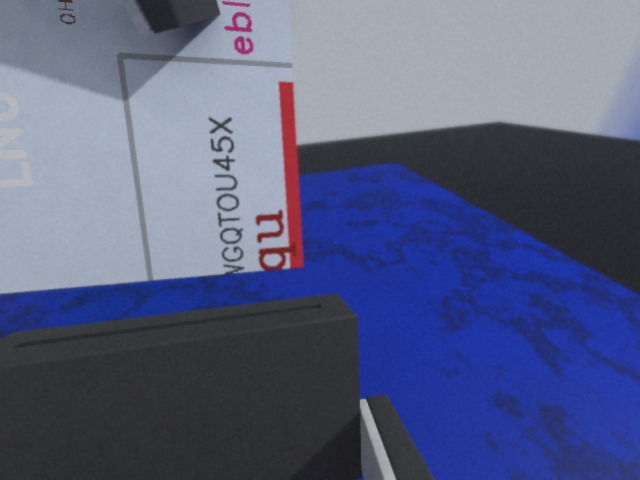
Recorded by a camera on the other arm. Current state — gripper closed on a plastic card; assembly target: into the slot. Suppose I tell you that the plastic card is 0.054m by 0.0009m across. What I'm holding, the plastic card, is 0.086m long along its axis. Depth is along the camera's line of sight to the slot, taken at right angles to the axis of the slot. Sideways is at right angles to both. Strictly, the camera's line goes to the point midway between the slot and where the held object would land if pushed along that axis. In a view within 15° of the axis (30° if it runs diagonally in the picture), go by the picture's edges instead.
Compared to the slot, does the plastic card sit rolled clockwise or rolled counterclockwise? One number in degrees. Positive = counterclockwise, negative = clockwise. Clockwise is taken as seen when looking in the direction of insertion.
-2
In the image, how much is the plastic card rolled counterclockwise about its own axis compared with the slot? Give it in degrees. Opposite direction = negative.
-2
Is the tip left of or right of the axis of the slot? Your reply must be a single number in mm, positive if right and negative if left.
-3
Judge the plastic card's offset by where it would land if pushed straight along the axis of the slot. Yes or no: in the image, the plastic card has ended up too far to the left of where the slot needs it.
Yes
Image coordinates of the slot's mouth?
x=186, y=323
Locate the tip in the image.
x=165, y=279
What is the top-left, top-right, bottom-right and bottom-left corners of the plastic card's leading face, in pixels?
x=2, y=294, x=8, y=292, x=296, y=267, x=296, y=268
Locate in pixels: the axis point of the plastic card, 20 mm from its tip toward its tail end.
x=151, y=173
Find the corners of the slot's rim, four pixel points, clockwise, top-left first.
x=13, y=348, x=24, y=342, x=317, y=304, x=319, y=307
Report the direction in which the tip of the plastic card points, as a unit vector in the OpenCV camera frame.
[0.05, 0.99, 0.13]
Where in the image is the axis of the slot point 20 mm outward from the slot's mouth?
x=174, y=223
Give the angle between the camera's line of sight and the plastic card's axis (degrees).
78
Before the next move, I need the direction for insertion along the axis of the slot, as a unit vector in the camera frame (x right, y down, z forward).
[0.05, 0.99, 0.13]
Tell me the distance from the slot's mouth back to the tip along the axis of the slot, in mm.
9
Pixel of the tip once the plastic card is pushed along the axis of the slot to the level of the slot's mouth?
x=170, y=324
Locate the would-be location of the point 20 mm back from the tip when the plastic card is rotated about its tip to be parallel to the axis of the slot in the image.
x=151, y=173
